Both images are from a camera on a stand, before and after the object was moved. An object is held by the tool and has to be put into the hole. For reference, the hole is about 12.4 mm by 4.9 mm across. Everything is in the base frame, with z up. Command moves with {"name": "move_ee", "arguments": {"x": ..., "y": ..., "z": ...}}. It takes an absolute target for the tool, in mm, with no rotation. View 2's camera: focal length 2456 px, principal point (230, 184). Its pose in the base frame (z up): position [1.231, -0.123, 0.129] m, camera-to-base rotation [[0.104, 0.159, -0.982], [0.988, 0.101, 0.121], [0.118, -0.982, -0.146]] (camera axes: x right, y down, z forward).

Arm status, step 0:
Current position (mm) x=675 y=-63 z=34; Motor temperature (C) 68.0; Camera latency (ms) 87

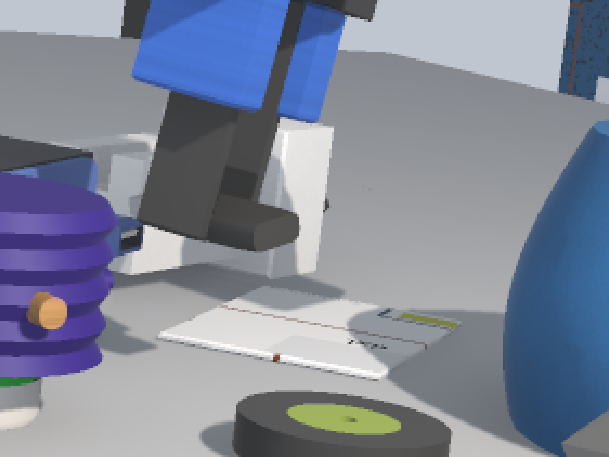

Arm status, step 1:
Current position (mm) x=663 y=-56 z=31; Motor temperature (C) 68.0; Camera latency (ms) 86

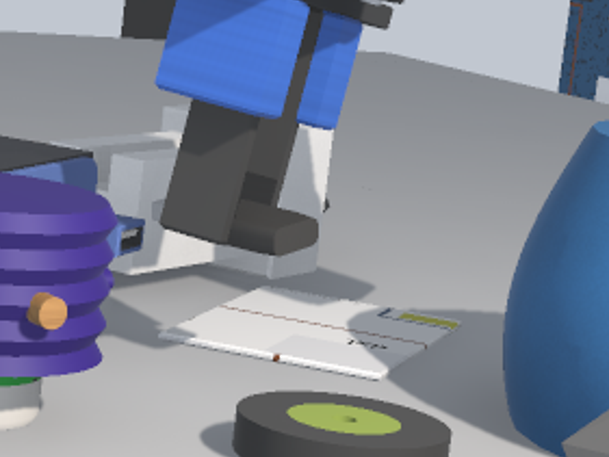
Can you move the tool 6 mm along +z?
{"name": "move_ee", "arguments": {"x": 663, "y": -56, "z": 37}}
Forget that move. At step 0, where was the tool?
x=675 y=-63 z=34
